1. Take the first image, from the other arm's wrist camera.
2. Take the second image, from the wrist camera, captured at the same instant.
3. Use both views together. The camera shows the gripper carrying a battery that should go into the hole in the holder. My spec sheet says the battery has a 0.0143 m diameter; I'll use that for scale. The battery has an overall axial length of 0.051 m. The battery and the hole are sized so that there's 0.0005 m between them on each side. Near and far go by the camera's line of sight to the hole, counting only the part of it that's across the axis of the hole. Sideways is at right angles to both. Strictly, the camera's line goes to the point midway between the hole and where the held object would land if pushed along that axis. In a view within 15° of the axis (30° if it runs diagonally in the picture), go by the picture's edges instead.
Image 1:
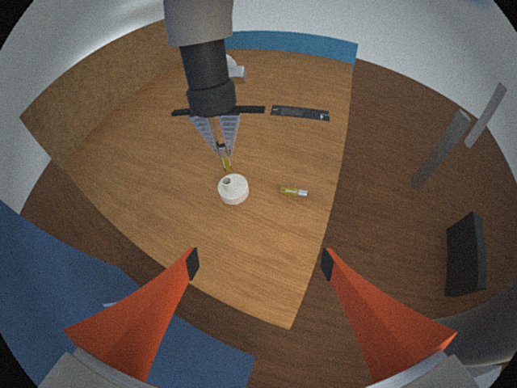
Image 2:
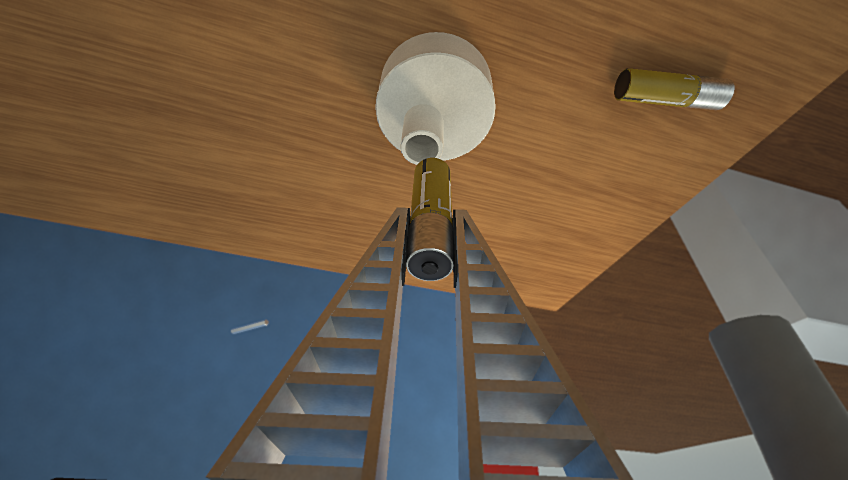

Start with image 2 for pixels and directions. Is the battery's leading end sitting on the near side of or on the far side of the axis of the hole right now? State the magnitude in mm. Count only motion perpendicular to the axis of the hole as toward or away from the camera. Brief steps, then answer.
Image 2: tip at [432, 172], hole at [421, 149]
Image 1: tip at [227, 169], hole at [226, 180]
Let g be the gap along the axis, d the offset away from image 2's camera, and s the offset to the right in image 2
s ≈ 5.0 mm
In image 2 it looks 8.9 mm out along the axis: 0.6 g + 0.8 d - 0.02 s = 8.9
In image 1 it looks 17.5 mm out along the axis: 0.62 g - 0.67 d - 0.41 s = 17.5
Solving: g = 24.1 mm, d = -6.8 mm
Answer: near side, 6.8 mm
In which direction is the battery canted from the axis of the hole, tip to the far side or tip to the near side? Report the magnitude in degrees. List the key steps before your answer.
If it were straight, the battery would be seen about 41° from end-on
It's seen about 33° from end-on
Its back end leans 41 - 33 = 8° to the near side, so its tip points to the far side
Answer: far side, 8°
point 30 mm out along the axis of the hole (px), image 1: [222, 170]
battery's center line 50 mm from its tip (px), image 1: [222, 145]
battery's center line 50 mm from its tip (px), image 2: [429, 266]
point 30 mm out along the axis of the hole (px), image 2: [418, 195]
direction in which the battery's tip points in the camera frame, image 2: [0.03, -0.69, 0.73]
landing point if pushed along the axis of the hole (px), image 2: [433, 136]
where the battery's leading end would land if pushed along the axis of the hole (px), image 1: [230, 178]
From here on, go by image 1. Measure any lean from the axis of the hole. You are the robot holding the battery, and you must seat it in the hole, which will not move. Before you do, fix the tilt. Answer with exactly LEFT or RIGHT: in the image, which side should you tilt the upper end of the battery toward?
LEFT
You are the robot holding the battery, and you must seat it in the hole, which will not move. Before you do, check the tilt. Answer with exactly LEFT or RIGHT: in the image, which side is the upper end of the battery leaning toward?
RIGHT
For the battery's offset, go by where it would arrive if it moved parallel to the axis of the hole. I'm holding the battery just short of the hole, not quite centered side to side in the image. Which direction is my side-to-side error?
Rightward.
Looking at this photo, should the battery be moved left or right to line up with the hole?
It should be moved left.
